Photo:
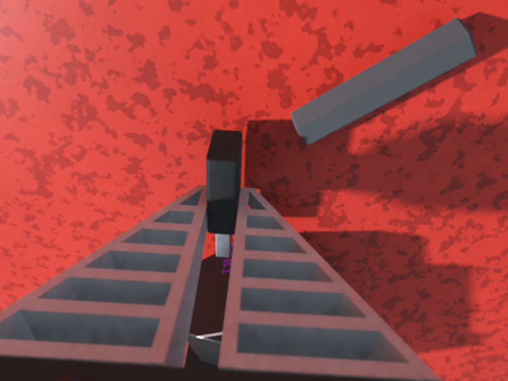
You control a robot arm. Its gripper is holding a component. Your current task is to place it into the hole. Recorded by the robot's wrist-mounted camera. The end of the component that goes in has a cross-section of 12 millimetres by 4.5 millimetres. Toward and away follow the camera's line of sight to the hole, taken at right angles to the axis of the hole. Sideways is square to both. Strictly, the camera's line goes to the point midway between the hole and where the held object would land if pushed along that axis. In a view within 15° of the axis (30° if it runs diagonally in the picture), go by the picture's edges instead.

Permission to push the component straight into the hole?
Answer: No. Tilt the component's back end 19° left and 8° to the far side, pivoting on its tip. Move the component 3 mm left and 8 mm to the near side. Then guide it straight in.
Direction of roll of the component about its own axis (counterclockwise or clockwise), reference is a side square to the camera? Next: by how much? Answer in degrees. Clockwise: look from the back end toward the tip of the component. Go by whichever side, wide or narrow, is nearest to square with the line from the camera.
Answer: 5° clockwise
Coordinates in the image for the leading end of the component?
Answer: (224, 244)
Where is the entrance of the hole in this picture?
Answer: (234, 286)
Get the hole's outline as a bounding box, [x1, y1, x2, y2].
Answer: [225, 270, 242, 303]
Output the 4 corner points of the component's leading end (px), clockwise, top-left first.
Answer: (219, 231), (232, 232), (229, 257), (215, 257)
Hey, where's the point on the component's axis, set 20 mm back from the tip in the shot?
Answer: (224, 195)
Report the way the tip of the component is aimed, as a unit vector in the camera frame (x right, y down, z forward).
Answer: [-0.05, 0.82, 0.58]
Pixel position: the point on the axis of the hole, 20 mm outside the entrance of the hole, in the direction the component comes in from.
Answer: (212, 243)
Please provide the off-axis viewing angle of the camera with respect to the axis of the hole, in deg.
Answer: 45
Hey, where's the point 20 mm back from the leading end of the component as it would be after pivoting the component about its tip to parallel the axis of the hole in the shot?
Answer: (201, 197)
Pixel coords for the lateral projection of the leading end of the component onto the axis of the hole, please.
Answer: (222, 263)
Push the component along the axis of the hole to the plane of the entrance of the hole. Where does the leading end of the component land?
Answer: (235, 267)
